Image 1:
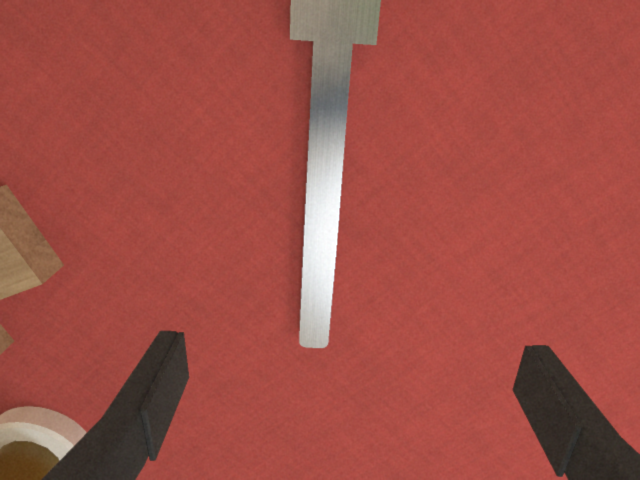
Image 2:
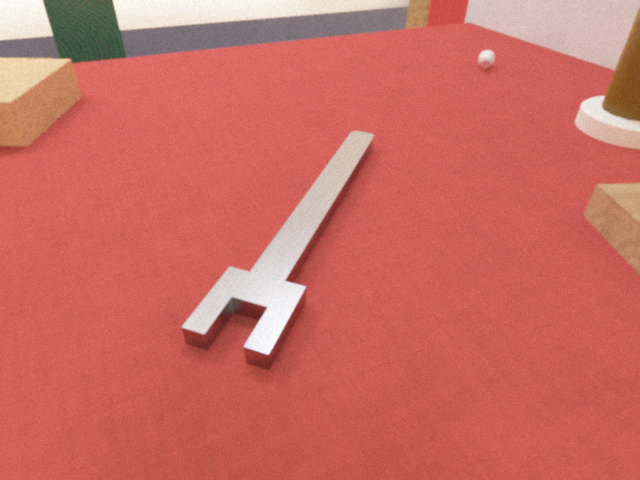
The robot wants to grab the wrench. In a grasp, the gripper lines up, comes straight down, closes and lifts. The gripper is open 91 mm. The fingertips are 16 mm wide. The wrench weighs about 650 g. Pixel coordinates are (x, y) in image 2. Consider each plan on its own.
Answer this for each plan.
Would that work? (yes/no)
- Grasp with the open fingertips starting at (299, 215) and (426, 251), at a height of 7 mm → no
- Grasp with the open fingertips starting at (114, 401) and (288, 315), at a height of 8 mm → no
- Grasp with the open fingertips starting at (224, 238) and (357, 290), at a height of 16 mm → no
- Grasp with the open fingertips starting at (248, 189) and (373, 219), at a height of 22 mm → no
